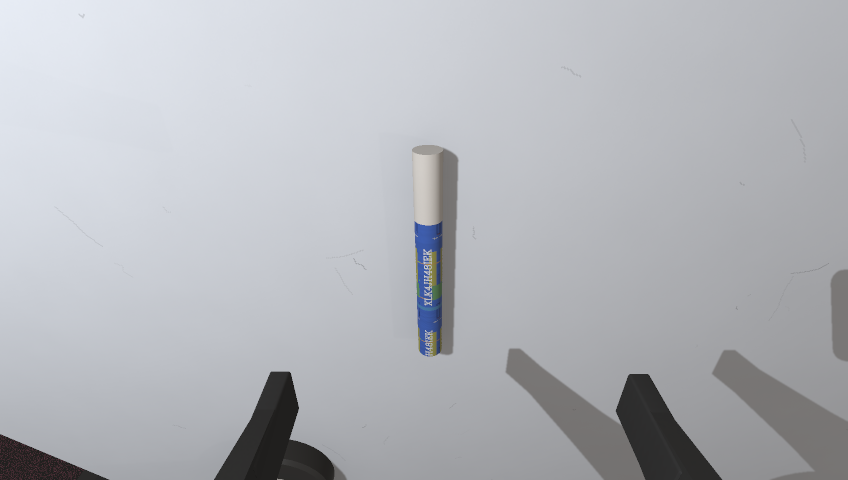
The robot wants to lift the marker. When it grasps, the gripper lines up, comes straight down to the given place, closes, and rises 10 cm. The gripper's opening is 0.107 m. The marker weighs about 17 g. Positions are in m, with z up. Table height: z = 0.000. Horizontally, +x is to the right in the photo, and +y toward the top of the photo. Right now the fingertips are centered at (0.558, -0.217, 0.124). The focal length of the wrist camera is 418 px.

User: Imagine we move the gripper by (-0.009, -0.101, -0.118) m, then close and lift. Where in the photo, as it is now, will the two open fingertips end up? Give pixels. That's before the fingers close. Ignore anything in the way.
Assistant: (352, 350) and (505, 351)

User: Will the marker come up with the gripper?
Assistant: Yes
